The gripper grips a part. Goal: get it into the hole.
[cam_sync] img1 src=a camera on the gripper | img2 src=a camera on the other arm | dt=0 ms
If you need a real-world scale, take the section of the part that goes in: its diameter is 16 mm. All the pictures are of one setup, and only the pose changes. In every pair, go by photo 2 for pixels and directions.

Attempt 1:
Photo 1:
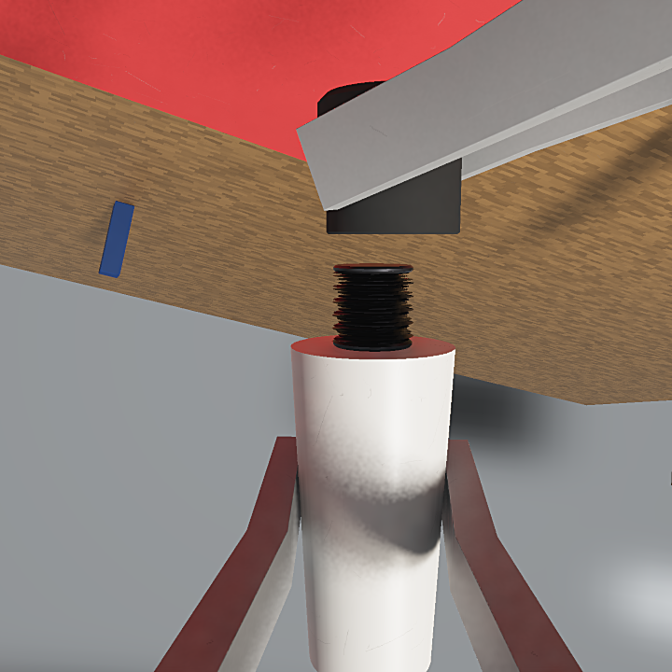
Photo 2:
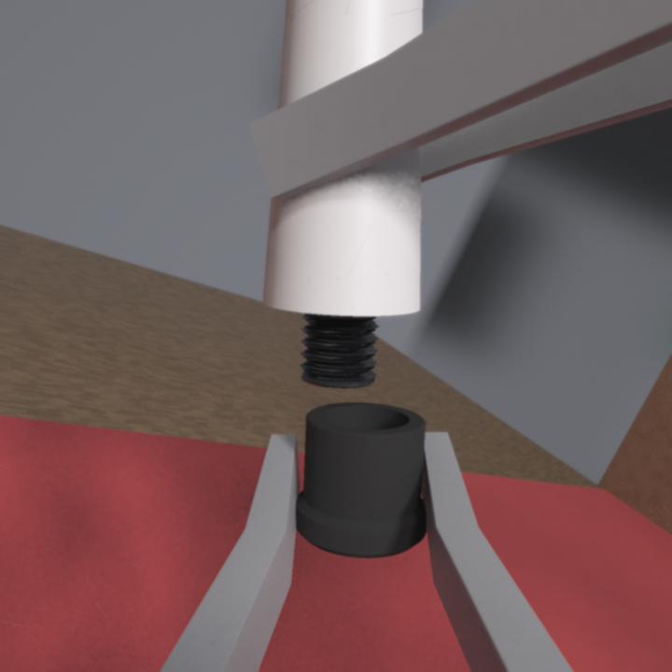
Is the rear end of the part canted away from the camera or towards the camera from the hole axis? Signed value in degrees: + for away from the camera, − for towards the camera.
0

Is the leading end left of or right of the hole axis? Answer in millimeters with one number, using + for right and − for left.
-6.0
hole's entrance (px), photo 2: (365, 417)
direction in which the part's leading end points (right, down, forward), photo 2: [-0.04, 0.99, 0.16]

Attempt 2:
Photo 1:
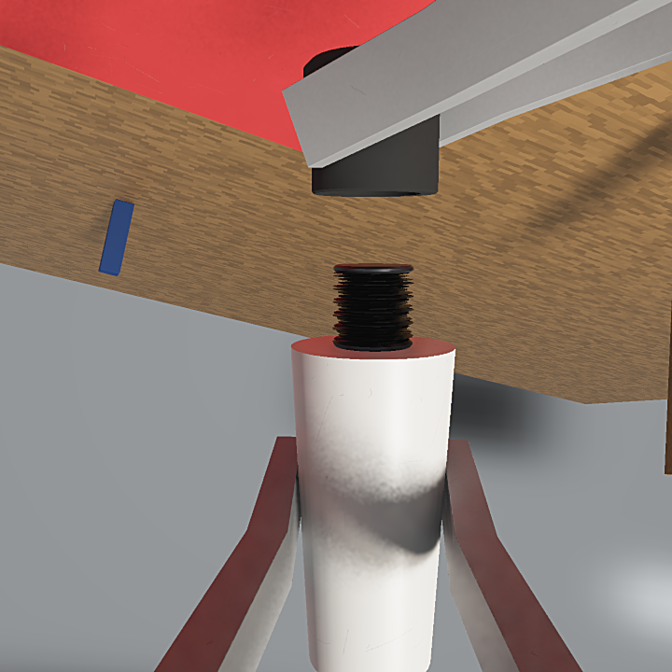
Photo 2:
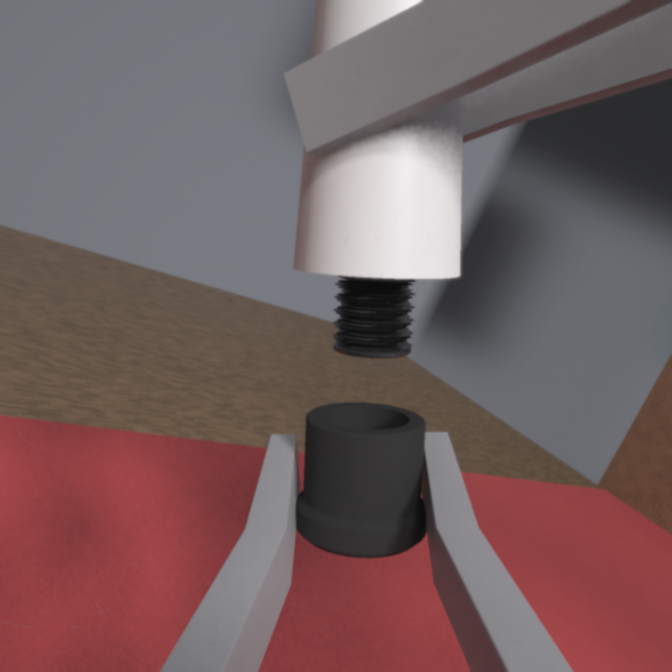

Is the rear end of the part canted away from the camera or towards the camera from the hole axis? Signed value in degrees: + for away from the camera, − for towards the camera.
0

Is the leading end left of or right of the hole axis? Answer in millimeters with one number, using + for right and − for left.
0.5
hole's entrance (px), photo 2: (365, 417)
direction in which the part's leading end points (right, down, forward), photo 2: [-0.04, 0.99, 0.16]

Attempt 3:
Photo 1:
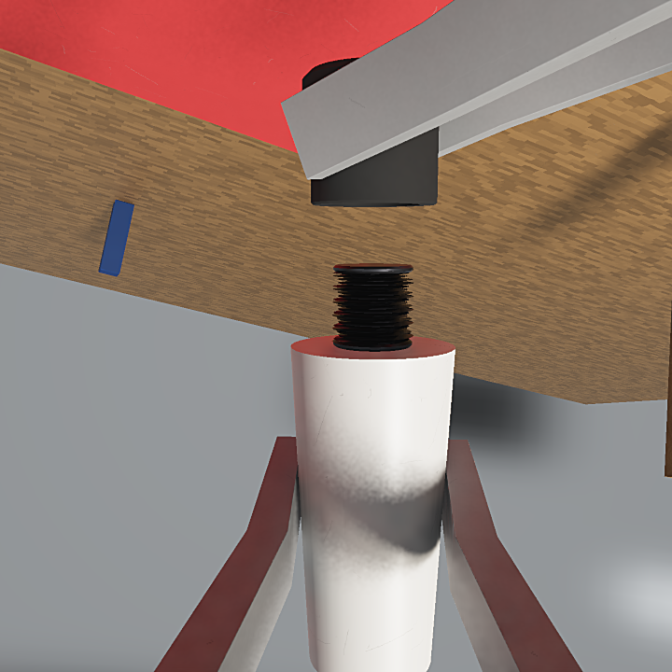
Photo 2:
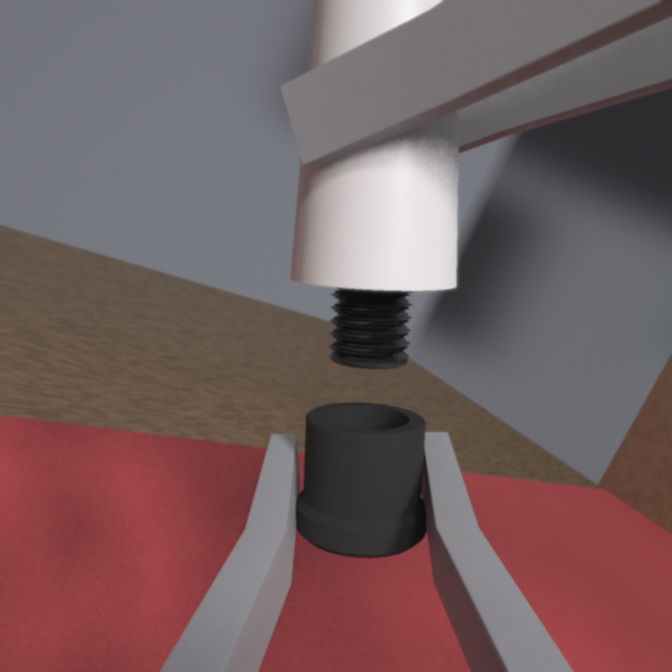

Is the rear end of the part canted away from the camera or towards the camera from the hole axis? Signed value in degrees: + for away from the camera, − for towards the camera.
0

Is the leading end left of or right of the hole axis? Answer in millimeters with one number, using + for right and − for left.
0.0
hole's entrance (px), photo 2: (365, 417)
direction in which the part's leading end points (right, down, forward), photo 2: [-0.04, 0.99, 0.16]
